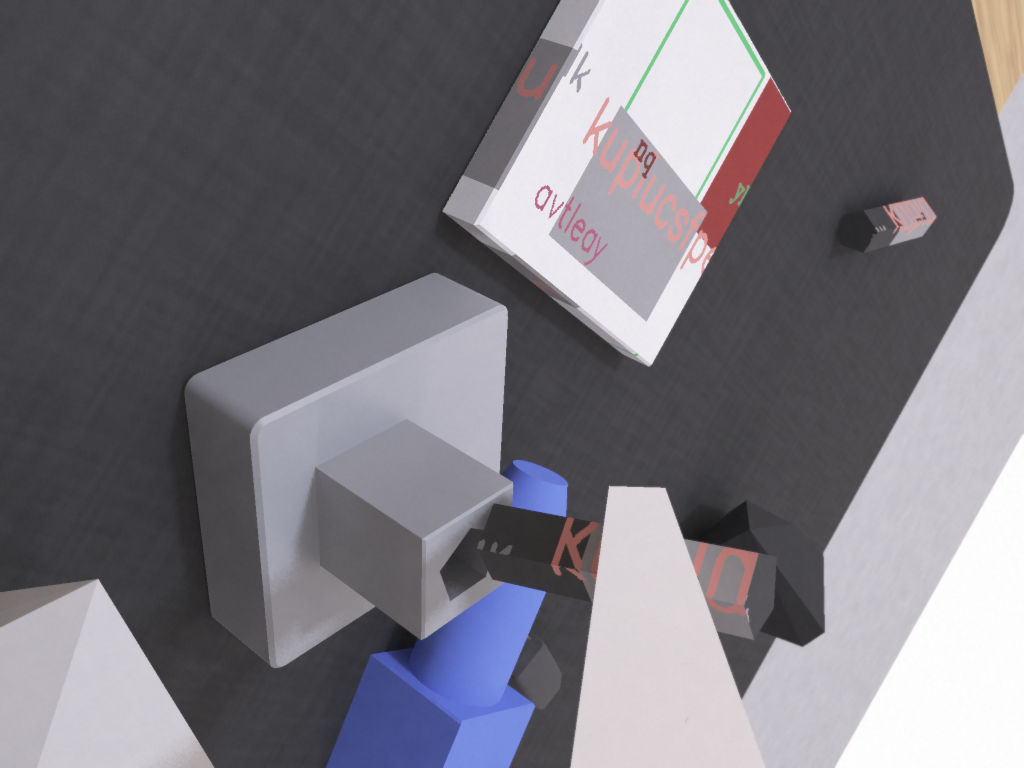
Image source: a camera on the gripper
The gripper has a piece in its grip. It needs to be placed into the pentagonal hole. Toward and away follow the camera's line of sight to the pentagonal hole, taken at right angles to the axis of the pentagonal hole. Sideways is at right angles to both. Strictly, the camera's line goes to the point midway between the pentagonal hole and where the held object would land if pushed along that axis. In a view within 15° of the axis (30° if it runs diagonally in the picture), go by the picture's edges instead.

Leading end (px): (500, 538)
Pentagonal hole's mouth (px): (469, 562)
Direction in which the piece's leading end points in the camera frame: [-0.84, -0.10, 0.53]
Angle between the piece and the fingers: 62 deg
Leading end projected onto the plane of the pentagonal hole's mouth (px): (491, 533)
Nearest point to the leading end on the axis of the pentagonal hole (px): (477, 567)

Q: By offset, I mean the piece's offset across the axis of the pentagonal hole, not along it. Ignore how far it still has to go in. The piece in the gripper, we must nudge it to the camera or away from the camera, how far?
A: To the camera, 0.9 mm.
